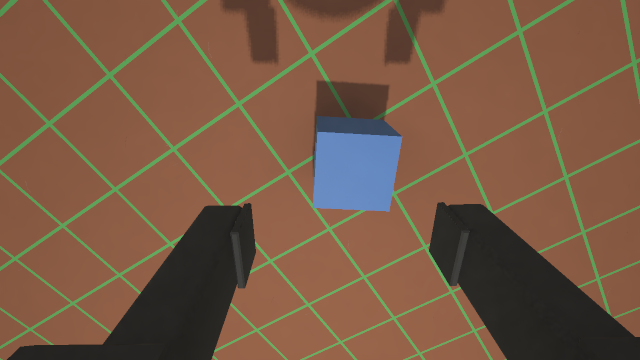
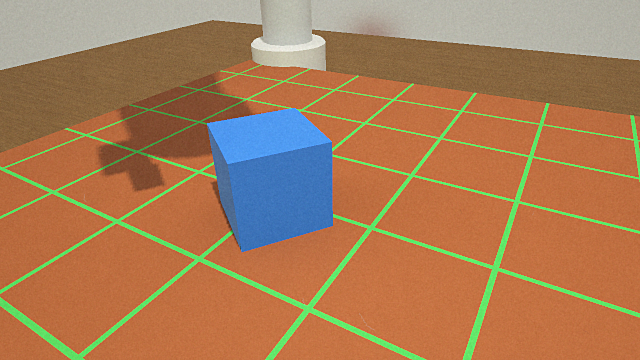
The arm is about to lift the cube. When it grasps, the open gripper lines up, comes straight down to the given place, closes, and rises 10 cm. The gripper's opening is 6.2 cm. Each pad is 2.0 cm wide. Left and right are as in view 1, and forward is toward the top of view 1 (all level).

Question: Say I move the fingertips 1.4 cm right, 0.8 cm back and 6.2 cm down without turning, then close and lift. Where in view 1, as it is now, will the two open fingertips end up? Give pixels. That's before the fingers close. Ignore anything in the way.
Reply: [301, 180] and [412, 179]

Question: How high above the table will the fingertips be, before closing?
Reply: 5.7 cm

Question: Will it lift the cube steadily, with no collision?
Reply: No.
